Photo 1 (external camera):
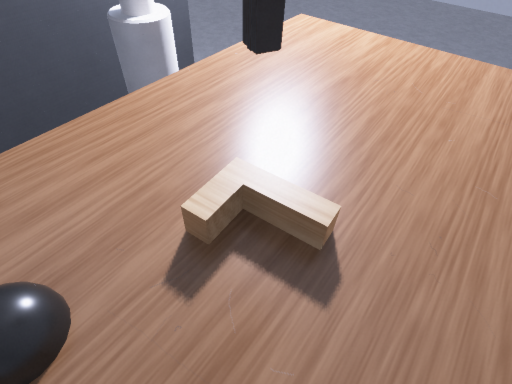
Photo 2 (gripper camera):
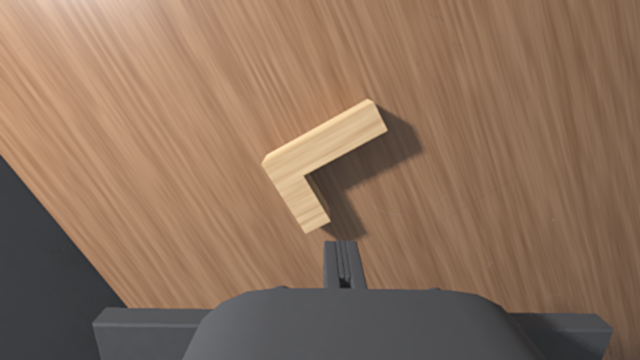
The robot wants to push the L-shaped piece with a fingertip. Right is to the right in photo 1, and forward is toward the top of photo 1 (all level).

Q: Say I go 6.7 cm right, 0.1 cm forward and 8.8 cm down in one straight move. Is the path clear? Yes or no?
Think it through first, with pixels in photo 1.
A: Path of the gripper's tip: [261, 47] to [361, 193]
Height above the table: 12.3 cm to 3.5 cm
Nothing is in the way.
Answer: Yes
